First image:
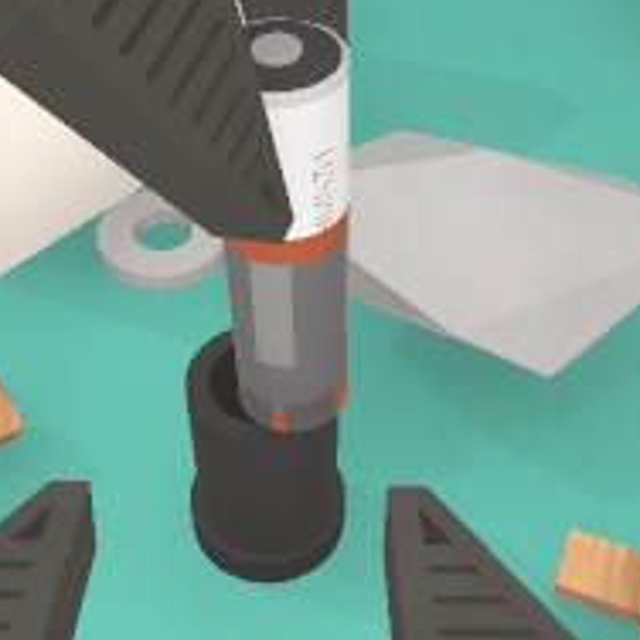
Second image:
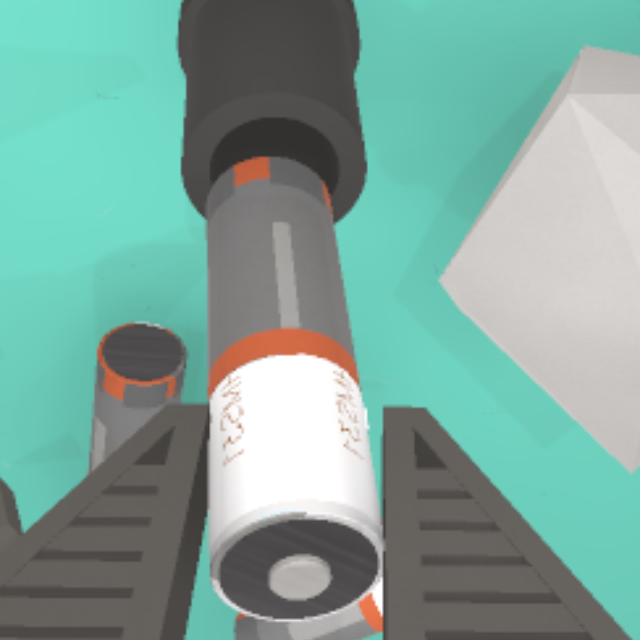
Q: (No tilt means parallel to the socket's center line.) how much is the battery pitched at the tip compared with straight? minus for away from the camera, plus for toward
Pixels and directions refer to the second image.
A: -2°
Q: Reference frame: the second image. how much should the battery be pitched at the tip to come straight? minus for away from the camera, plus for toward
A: +2°
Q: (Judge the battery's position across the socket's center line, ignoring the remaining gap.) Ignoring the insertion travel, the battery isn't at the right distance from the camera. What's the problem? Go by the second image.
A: It's too far from the camera.
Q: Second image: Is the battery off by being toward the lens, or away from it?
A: Away from the lens, 6.0 mm.
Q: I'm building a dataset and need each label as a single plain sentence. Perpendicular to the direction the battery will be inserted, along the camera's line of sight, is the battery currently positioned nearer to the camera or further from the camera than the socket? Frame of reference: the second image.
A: It is positioned further from the camera.
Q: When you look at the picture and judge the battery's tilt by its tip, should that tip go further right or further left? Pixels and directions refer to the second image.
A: The tip should go further right.
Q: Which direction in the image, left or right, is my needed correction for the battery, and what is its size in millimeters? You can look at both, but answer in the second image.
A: Right, 1.1 mm
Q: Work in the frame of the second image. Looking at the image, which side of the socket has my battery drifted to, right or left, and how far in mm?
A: Left, 1.1 mm
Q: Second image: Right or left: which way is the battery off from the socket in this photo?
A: It's off to the left.
